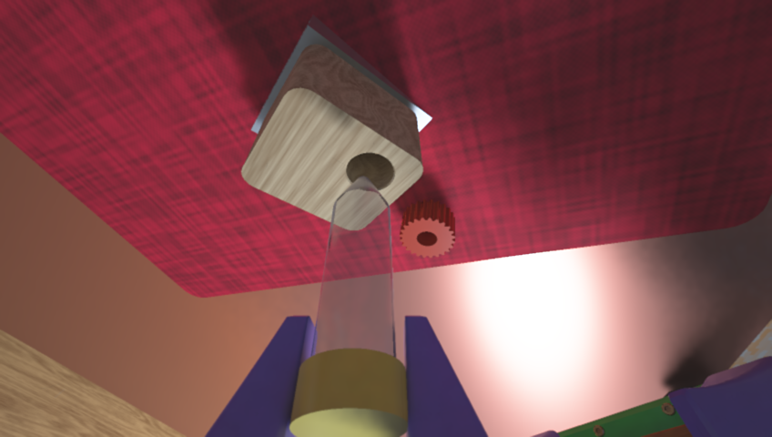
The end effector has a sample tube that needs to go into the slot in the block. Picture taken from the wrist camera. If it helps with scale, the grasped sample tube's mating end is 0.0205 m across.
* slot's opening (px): (370, 172)
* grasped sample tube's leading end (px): (363, 181)
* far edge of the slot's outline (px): (368, 190)
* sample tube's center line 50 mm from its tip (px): (357, 284)
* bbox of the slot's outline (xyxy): [346, 153, 393, 190]
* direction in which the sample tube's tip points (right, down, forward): [-0.03, -0.68, 0.74]
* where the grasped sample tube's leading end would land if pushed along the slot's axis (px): (365, 156)
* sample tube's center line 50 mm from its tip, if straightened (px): (355, 293)
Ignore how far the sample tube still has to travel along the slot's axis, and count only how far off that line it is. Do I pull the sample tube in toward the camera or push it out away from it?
Push it out away from the camera, 9.3 mm.
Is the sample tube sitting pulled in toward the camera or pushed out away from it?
Pulled in toward the camera, 9.3 mm.
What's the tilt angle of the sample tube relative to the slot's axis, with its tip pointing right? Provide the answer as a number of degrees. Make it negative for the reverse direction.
-0.7
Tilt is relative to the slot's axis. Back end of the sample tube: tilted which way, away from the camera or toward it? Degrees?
Toward the camera, 5.8°
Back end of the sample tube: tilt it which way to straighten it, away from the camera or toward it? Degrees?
Away from the camera, 5.8°
